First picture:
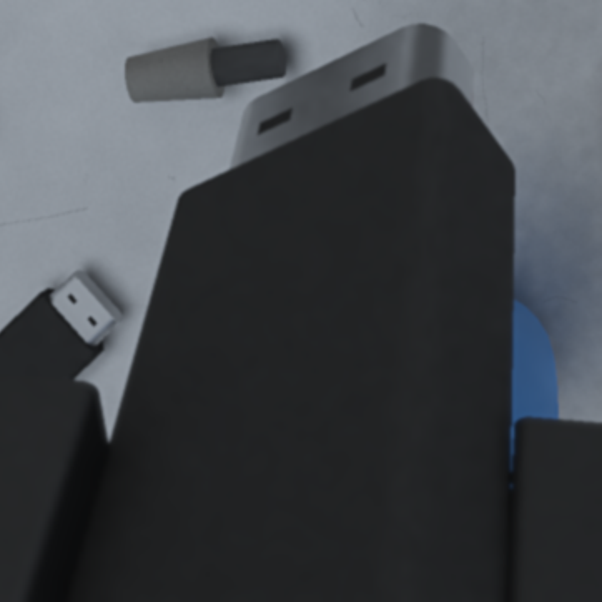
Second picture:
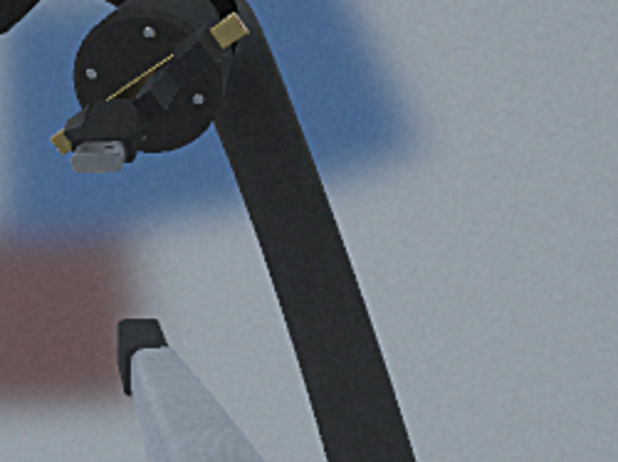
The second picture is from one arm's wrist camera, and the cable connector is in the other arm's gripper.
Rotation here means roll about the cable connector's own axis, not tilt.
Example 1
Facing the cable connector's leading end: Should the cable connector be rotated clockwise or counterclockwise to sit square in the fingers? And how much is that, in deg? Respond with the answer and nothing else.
31° counterclockwise

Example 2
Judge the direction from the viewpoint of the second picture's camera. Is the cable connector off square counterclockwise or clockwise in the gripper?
Clockwise
